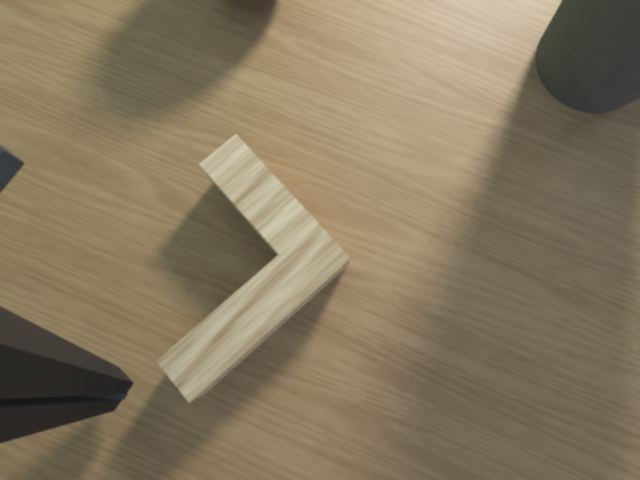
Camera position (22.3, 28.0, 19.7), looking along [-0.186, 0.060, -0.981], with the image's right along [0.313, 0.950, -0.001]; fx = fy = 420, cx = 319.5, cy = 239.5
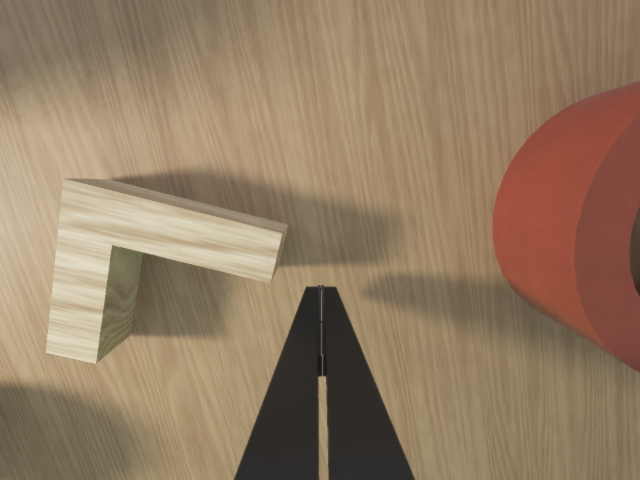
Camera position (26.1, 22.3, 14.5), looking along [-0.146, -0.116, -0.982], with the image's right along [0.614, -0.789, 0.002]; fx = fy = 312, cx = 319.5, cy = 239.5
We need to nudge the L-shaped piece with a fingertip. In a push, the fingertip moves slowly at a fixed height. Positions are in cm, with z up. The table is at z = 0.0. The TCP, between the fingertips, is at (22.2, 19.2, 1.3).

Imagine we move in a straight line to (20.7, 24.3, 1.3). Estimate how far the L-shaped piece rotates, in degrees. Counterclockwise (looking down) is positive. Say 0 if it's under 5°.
9

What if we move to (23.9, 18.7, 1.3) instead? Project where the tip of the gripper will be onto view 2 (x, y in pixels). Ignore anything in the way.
(352, 272)

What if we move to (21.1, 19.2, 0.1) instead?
(306, 302)

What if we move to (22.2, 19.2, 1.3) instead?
(320, 295)

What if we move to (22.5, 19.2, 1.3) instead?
(324, 288)

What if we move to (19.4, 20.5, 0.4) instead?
(264, 315)

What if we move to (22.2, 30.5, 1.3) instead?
(100, 131)
